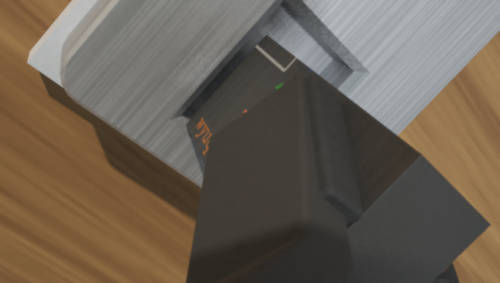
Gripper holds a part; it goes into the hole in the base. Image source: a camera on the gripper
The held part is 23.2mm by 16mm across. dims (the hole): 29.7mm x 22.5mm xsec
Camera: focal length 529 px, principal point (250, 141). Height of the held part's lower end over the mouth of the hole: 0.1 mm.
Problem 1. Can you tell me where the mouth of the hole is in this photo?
(273, 95)
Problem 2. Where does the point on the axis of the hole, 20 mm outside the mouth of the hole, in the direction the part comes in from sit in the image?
(313, 137)
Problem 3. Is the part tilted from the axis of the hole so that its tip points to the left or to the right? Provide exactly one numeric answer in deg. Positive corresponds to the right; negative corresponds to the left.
0.0
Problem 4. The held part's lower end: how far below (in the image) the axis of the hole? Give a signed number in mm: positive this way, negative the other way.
+1.2
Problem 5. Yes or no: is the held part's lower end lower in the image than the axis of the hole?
yes
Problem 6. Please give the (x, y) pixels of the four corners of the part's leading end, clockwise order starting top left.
(266, 34), (318, 84), (242, 167), (185, 124)
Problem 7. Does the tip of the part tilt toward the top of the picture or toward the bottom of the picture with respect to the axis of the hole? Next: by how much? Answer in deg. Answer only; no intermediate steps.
0.0°
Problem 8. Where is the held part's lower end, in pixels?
(253, 104)
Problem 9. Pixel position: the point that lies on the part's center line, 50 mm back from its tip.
(380, 256)
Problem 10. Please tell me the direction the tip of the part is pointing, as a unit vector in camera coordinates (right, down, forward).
[-0.29, -0.42, 0.86]
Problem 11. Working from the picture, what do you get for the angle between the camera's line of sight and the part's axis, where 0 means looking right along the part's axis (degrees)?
27.7°
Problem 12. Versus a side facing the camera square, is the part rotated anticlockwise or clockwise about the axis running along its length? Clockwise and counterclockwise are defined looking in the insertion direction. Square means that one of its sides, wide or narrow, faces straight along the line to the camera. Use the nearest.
anticlockwise
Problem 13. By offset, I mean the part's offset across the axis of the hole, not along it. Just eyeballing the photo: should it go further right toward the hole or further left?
It should go further right.
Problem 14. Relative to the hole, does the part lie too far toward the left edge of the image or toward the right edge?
It lies too far toward the left edge.
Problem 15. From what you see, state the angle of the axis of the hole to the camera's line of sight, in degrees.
28.5°
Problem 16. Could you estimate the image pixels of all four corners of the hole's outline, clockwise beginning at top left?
(287, 1), (358, 74), (261, 177), (183, 118)
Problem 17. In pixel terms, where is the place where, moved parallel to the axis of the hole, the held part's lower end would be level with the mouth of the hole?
(253, 103)
